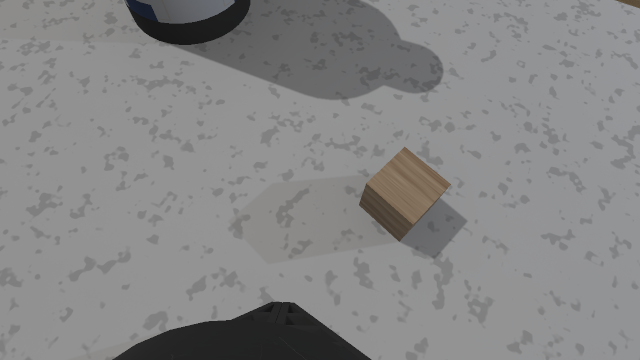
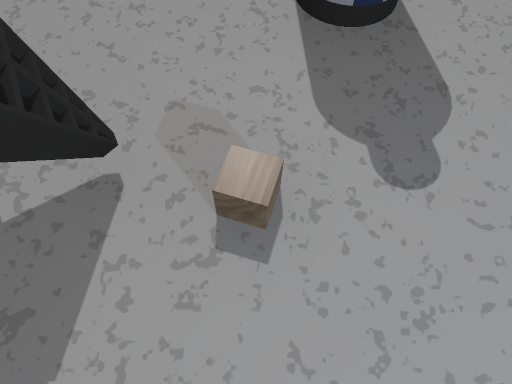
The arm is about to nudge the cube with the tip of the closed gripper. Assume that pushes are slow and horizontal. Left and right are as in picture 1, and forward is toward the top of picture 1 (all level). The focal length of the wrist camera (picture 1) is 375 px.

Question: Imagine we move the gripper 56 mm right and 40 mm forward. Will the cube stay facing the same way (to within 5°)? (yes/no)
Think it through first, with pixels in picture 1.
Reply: The push goes from [282, 315] to [423, 213].
In picture 1, it goes mostly right.
The center of mass is at [401, 195].
The push's line passes below the center of mass.
Pushing right, below the center of mass, turns it counterclockwise.
Answer: no

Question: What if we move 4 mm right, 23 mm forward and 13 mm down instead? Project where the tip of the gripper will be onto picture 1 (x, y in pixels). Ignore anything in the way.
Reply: [296, 259]

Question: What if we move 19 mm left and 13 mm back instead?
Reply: [226, 355]

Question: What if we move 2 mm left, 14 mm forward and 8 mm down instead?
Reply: [281, 279]

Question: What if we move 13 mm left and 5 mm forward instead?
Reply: [246, 299]

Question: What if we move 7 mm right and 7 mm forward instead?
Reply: [302, 294]
